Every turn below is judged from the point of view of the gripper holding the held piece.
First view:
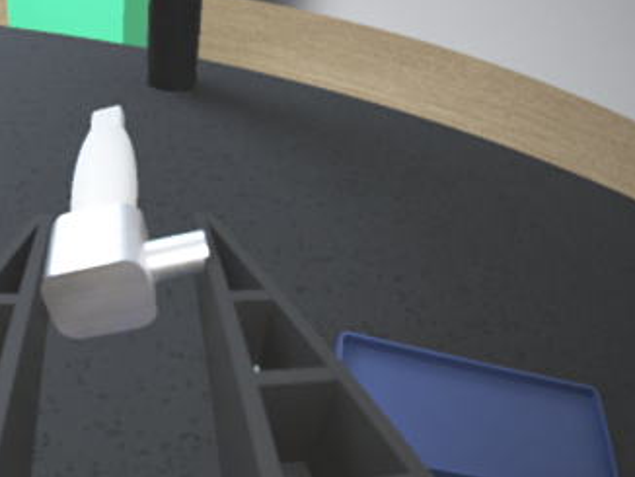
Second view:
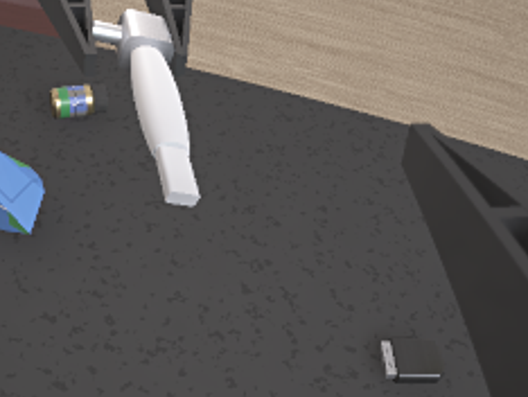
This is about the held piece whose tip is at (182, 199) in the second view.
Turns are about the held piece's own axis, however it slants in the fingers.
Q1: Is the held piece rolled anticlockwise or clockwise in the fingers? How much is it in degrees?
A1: anticlockwise, 14°
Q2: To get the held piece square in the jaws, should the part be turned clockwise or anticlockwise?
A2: clockwise
